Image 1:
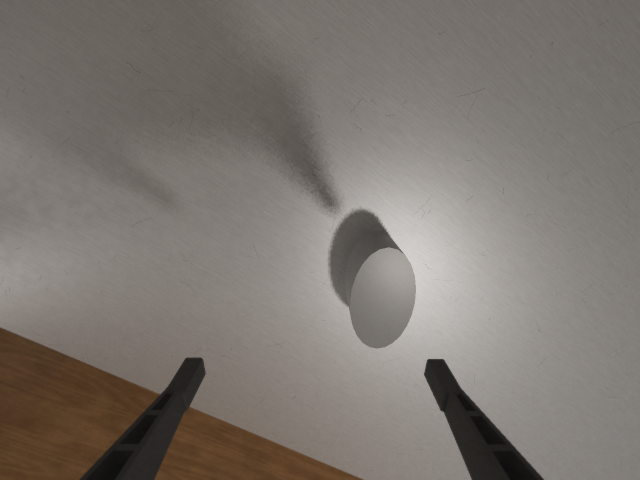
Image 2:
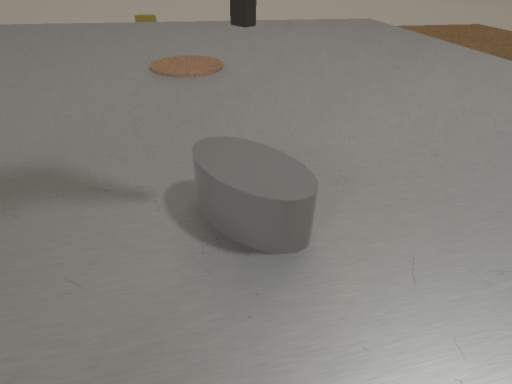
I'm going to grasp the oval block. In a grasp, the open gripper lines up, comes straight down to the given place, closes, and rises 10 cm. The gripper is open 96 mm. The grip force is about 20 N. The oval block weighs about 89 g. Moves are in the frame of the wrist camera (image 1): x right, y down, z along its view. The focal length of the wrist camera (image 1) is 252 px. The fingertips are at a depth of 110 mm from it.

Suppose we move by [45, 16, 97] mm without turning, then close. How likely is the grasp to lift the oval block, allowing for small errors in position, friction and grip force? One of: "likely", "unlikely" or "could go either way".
could go either way
